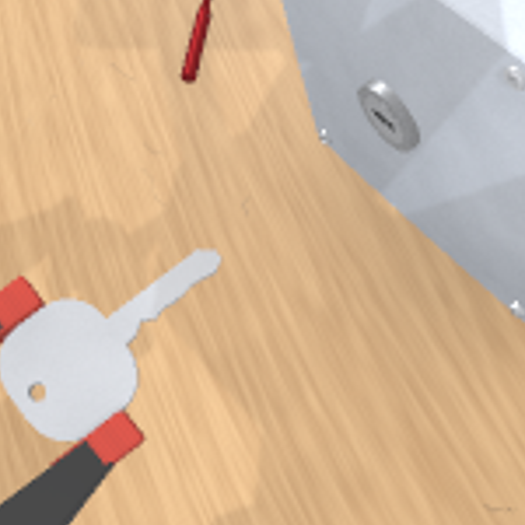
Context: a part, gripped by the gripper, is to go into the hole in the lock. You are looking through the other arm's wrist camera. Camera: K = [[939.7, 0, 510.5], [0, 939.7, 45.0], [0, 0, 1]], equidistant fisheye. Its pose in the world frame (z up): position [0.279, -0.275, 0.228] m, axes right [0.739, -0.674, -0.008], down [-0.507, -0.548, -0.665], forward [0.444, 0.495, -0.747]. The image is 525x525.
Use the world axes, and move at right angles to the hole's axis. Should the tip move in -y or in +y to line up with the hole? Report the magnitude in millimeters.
0.3 mm +y
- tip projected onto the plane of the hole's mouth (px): (385, 127)
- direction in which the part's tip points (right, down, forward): [0.70, -0.54, 0.47]
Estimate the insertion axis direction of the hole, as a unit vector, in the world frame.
[1.00, 0.06, 0.00]
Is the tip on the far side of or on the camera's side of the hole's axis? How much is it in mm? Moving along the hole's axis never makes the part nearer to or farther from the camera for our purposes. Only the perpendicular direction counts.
Can't tell exactly from this view: probably between 3.0 mm to the camera's side and 7.0 mm to the far side. A closer look or another angle would help.
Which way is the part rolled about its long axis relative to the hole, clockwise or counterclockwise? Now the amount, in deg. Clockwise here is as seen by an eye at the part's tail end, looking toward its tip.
Can't tell exactly from this view: somewhere between 53° clockwise and 4° clockwise. A closer look or another angle would help.
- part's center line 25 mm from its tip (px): (128, 323)
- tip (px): (218, 255)
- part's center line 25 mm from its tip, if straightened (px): (128, 323)
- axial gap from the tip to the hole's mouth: 49.2 mm
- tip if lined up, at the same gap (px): (214, 248)
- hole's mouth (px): (383, 120)
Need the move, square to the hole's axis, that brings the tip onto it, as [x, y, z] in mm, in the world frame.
[0.0, 0.3, 2.5]
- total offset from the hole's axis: 2.5 mm
